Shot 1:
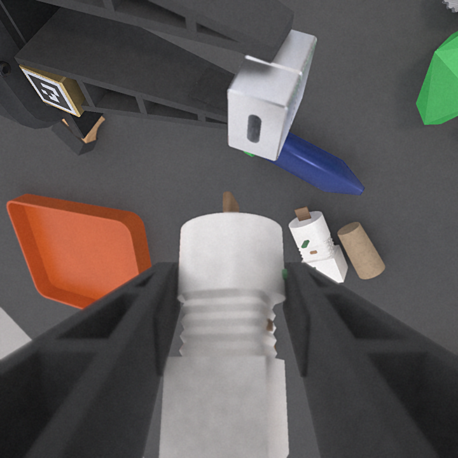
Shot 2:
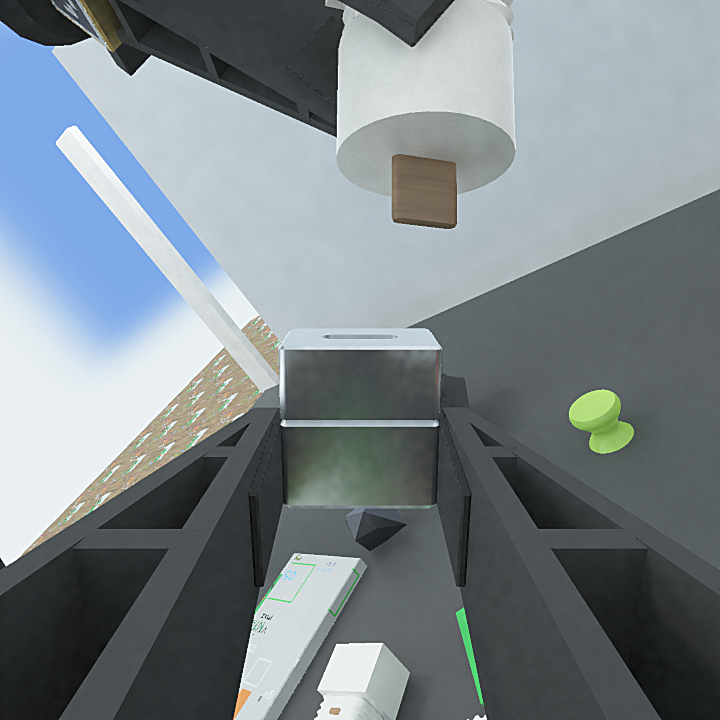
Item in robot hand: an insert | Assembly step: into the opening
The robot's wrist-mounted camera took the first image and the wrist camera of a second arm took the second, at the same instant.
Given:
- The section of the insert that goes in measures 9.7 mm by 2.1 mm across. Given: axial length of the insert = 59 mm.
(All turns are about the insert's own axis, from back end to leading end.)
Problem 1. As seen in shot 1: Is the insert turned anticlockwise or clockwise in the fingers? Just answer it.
anticlockwise
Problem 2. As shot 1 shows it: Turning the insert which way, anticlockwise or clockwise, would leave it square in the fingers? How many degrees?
clockwise, 15°
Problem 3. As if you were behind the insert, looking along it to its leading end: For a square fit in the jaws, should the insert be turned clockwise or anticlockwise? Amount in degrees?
clockwise, 15°
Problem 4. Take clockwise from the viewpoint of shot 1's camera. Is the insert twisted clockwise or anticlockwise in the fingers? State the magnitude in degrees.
anticlockwise, 15°
